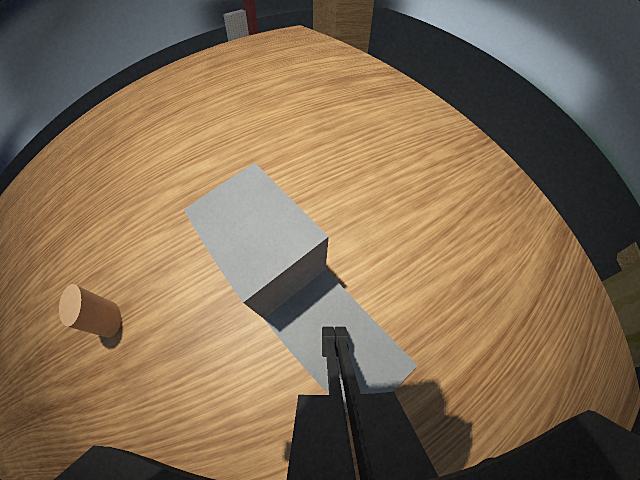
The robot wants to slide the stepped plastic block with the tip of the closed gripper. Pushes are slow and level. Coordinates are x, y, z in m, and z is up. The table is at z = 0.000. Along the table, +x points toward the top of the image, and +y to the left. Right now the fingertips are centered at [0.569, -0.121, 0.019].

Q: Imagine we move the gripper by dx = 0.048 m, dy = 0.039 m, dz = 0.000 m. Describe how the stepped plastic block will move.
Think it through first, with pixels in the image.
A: The push goes from [333, 336] to [274, 264].
In the image, it goes mostly up.
The center of mass is at [276, 267]. Projected to the push's height, it's at [277, 271].
The push's line passes through the center of mass.
Pushing up, through the center of mass, slides it with almost no turn.
Answer: It slides along with almost no turn.
